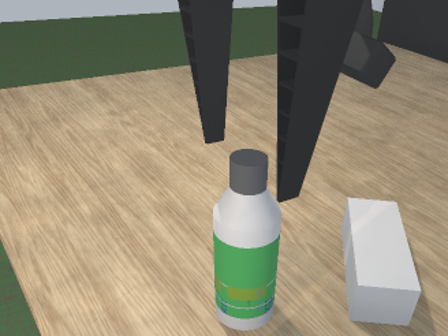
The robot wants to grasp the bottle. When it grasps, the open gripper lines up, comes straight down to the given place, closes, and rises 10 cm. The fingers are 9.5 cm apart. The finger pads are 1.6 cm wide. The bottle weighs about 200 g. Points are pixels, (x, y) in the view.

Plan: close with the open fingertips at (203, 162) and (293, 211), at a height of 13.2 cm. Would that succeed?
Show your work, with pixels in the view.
Way in: clear.
The fingers overlap it by 2.2 cm from their tips.
Width at the pads: 2.7 cm
Once gripped, the pads press on it head-on.
Weight: about 200 g
Center of mass: (246, 254), 0.2 cm horizontally from the middle of where it's gripped
The pads can hold that.
Answer: Yes
